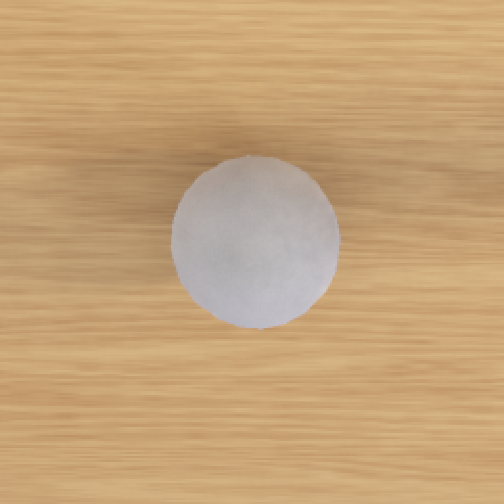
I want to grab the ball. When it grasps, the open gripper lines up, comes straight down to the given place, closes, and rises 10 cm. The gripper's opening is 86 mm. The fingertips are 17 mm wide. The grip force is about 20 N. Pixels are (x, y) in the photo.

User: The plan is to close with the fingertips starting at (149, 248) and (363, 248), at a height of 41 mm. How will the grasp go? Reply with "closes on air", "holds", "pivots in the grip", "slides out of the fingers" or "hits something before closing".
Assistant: holds
